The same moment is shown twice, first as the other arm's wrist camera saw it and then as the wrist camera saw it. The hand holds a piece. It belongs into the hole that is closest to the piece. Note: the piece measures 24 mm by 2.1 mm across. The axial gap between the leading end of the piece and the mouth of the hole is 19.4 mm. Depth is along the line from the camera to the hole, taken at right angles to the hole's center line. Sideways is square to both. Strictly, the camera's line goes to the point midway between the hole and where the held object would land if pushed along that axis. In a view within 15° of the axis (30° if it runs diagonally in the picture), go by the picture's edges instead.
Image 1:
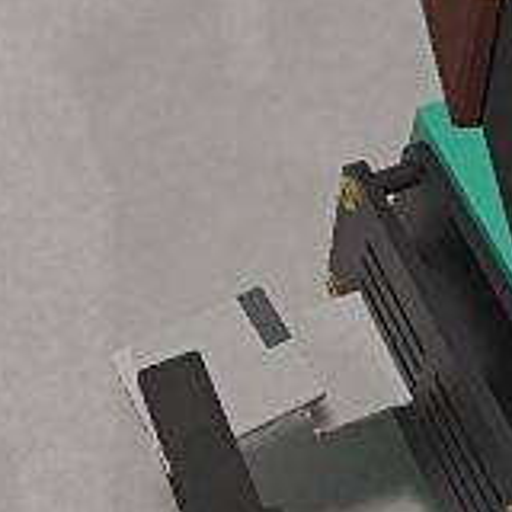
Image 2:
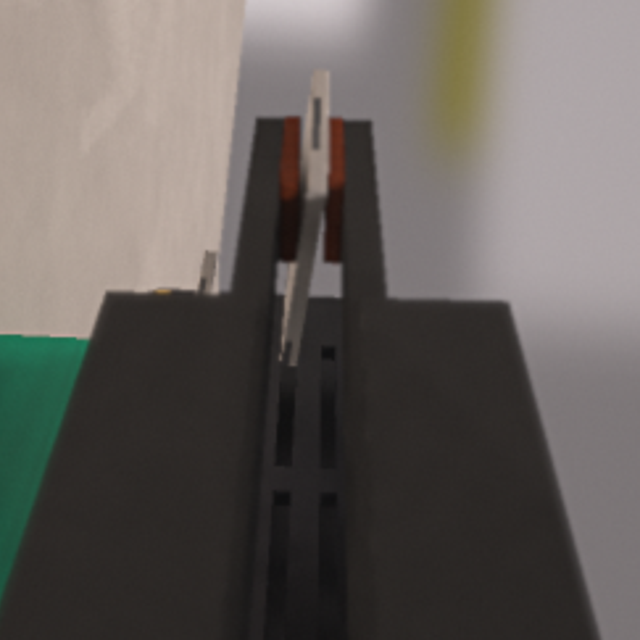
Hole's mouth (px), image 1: (390,313)
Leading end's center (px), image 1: (292,339)
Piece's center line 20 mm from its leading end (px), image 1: (197,385)
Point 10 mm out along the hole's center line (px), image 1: (342,331)
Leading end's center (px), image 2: (292,298)
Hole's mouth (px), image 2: (286,400)
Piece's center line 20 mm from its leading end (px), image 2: (308,196)
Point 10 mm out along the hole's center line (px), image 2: (289,353)
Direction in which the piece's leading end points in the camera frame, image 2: [-0.14, 0.77, 0.63]
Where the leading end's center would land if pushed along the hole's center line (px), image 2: (286,392)
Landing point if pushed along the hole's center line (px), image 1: (386,306)

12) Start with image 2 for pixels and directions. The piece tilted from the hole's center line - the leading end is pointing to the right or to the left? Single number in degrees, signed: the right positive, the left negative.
-3.7

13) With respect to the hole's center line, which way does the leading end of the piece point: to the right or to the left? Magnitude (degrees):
Left, 3.7°

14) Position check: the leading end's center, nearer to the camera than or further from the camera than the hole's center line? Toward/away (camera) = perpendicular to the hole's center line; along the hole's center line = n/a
Further

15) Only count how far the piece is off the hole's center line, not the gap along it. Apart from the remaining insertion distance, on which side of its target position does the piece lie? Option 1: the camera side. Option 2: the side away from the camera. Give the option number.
2

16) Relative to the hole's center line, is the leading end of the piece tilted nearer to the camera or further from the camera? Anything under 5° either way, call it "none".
Further
